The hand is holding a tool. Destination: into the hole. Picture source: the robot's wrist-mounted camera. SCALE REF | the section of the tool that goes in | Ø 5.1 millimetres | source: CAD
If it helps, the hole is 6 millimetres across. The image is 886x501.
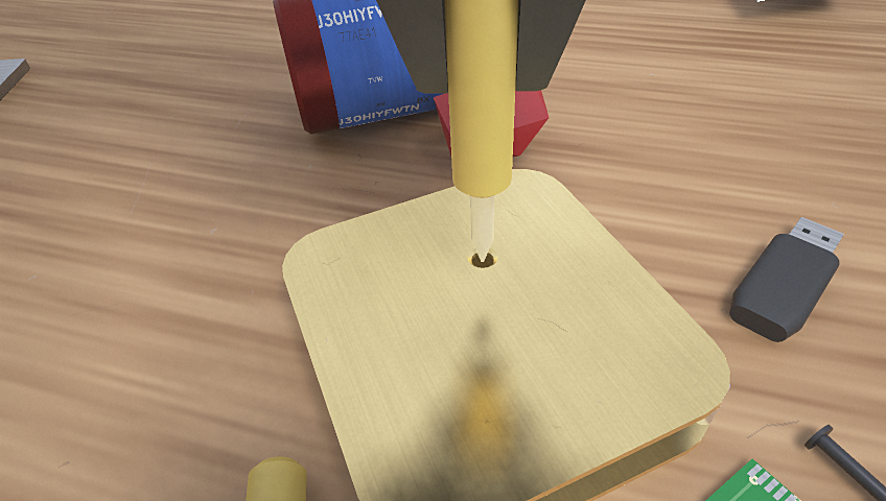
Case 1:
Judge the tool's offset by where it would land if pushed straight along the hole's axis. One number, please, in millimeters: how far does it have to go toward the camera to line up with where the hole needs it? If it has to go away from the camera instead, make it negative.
-12 mm
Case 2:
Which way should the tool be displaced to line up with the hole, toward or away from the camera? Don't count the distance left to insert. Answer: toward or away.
away
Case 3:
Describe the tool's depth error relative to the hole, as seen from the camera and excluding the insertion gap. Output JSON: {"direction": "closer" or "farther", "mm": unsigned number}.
{"direction": "closer", "mm": 12}
